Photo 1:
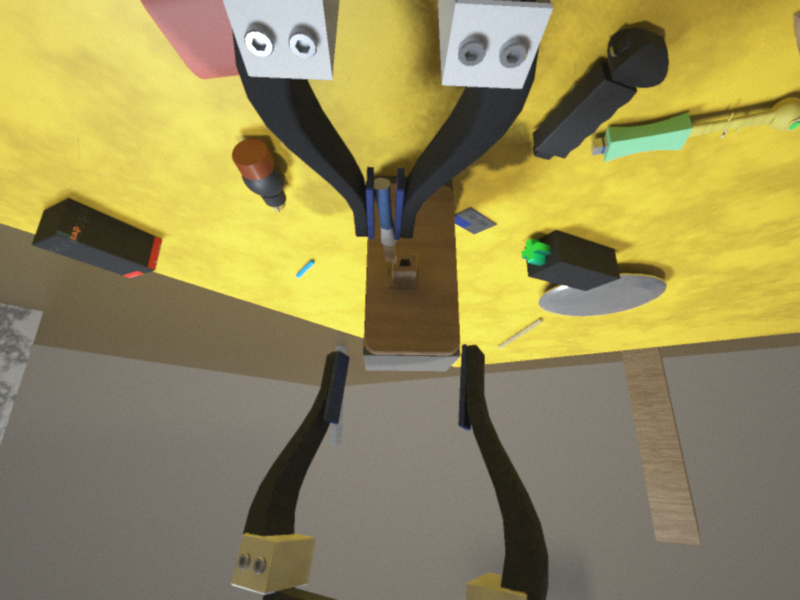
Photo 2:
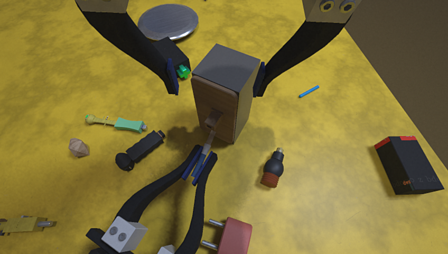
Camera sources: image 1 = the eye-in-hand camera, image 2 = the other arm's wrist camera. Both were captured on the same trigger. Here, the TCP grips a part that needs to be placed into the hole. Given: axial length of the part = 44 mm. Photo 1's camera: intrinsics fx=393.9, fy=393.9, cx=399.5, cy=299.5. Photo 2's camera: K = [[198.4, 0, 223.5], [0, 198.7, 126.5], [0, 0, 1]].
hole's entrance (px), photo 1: (405, 262)
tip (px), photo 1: (391, 260)
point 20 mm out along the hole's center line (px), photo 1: (408, 241)
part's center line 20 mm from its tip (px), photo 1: (387, 230)
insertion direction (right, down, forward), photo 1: [-0.05, 0.33, 0.94]
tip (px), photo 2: (213, 131)
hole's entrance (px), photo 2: (209, 126)
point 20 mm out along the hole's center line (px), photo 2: (197, 143)
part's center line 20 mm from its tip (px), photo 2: (205, 151)
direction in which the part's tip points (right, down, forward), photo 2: [0.37, -0.89, 0.29]
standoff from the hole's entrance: 2.0 mm
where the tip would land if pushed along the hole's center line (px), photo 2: (214, 129)
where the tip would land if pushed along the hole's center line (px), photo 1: (391, 262)
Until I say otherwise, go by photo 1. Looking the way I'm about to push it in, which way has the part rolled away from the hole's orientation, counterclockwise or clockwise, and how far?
Clockwise, 14°.
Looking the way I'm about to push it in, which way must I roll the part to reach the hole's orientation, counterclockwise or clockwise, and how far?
Counterclockwise, 14°.
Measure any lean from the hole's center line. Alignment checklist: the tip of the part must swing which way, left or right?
left
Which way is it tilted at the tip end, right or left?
right
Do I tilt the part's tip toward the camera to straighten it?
No.
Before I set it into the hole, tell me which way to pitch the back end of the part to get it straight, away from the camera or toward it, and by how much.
Toward the camera by 10°
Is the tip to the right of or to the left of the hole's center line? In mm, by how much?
6.0 mm left
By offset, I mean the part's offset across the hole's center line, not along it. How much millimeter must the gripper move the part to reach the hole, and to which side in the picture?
6.0 mm to the right
